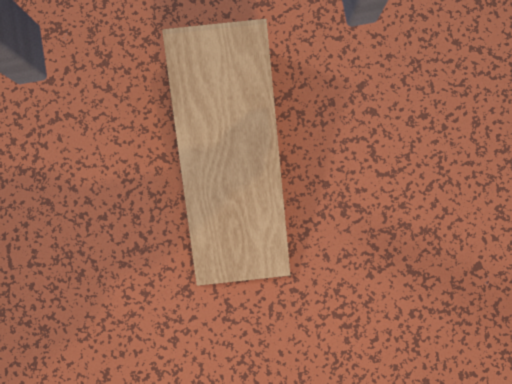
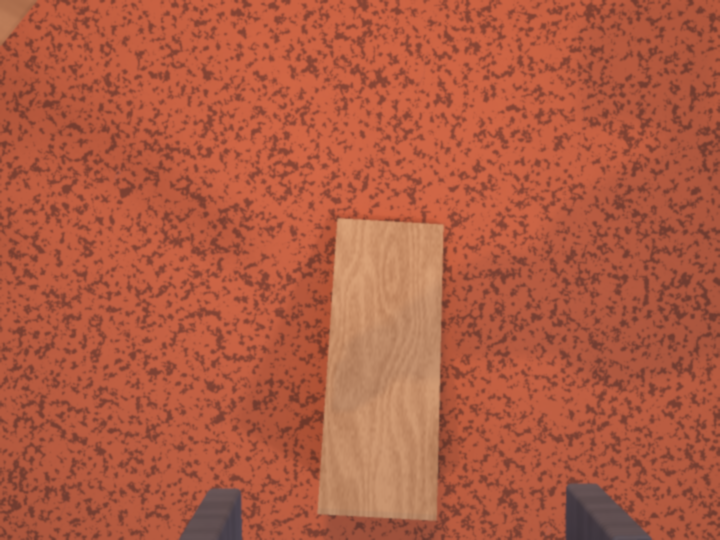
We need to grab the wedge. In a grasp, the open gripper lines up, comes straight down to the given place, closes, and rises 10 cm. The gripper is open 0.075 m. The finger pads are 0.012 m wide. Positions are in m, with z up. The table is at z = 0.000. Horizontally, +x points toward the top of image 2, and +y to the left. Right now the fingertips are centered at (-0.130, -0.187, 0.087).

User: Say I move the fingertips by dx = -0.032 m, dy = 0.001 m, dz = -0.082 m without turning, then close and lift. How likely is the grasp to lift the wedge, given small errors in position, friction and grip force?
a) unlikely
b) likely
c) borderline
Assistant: c
